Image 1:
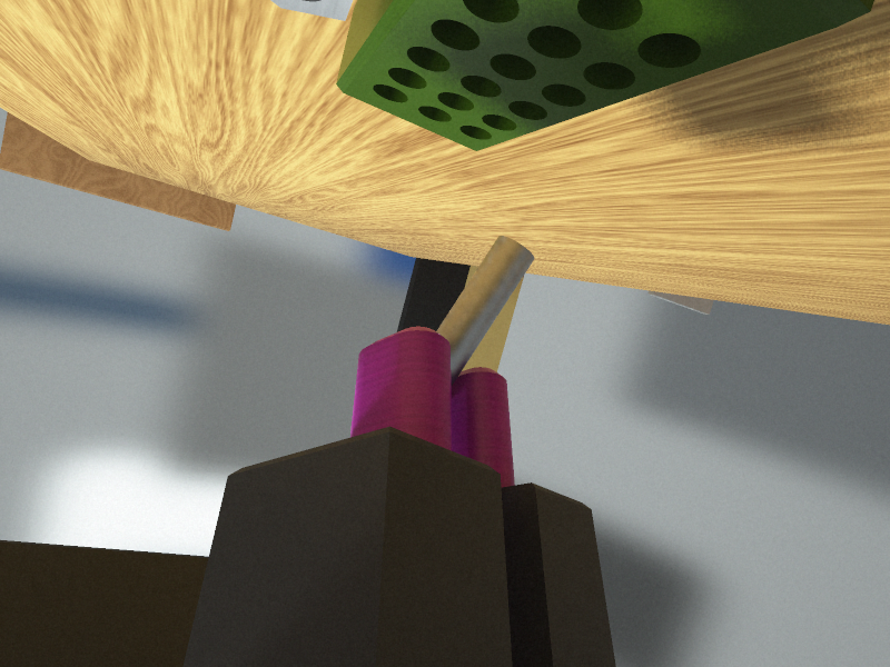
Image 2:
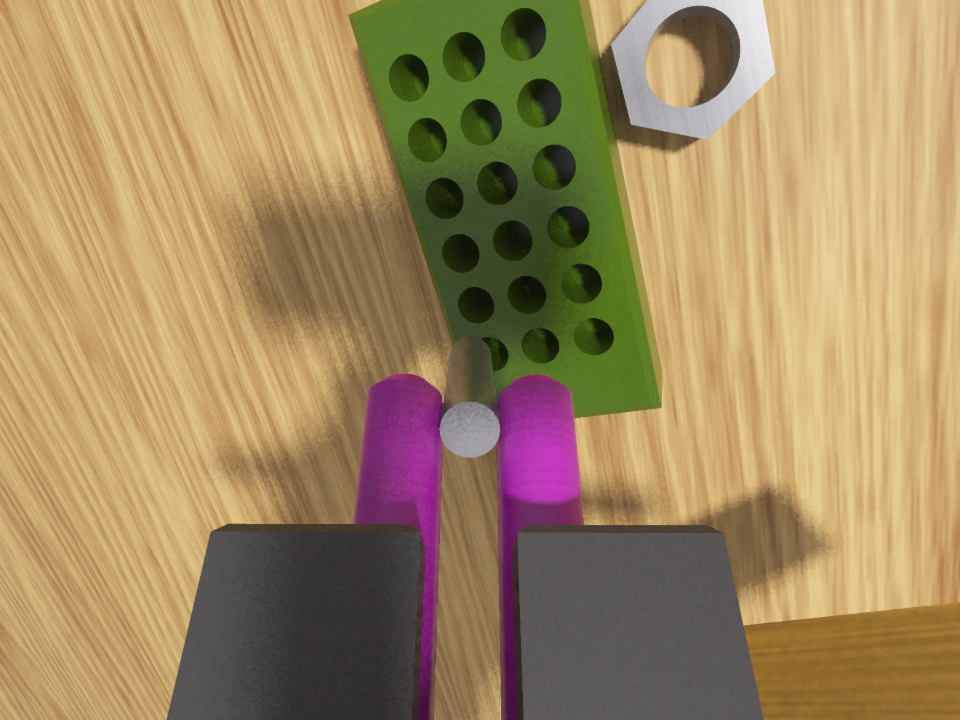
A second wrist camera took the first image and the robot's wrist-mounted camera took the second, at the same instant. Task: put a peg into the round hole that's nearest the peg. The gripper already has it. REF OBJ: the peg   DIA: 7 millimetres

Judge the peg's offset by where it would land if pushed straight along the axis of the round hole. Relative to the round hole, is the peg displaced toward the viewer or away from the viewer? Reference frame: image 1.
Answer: Away from the viewer
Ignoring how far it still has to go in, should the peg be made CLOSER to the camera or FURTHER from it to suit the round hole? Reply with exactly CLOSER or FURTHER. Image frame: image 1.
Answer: CLOSER
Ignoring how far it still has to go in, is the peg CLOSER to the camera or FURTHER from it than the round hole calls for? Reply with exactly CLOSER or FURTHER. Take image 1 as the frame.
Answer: FURTHER
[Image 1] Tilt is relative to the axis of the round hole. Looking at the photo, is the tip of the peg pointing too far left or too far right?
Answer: It's pointing too far right.
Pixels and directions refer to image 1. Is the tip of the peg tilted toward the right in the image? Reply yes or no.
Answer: yes
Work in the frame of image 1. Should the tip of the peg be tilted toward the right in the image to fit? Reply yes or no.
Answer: no
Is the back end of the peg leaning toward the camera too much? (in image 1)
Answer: Yes
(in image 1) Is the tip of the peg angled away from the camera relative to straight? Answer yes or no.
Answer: yes
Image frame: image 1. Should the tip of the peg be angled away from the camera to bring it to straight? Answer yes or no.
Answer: no
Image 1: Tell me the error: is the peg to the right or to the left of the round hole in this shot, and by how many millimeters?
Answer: To the right, 2.9 millimeters
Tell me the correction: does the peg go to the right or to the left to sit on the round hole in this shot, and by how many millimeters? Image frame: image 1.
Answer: To the left, 2.9 millimeters
